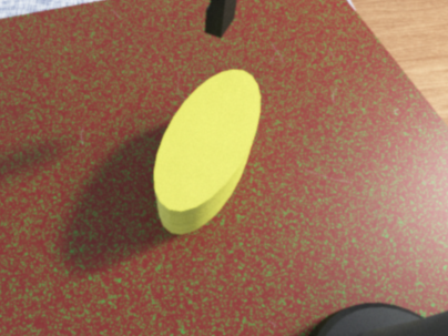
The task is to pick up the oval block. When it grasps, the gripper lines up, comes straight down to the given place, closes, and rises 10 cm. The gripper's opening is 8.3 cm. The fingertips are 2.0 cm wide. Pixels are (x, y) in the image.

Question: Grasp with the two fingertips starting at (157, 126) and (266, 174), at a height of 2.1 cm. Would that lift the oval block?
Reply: Yes
